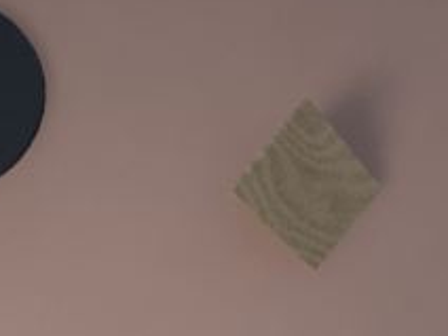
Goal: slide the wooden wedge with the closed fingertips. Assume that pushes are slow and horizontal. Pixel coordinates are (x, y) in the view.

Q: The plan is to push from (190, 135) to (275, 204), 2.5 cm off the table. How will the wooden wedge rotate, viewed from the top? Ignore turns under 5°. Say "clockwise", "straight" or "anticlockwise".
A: anticlockwise
